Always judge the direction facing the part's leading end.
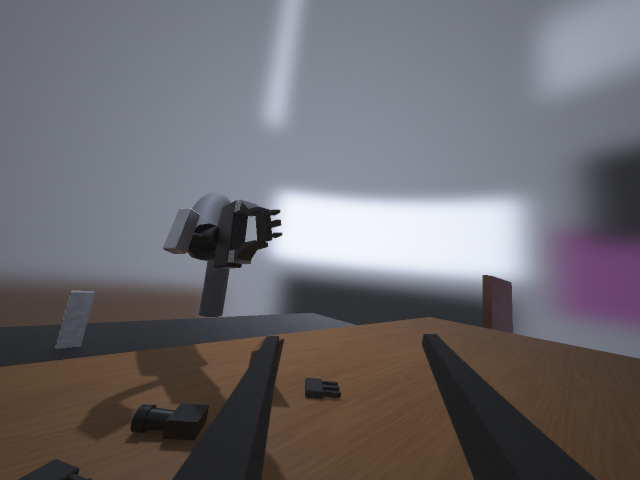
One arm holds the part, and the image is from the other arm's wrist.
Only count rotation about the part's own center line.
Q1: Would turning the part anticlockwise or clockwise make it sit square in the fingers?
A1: Clockwise
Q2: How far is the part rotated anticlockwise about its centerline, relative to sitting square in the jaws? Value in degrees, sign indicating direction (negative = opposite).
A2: 11
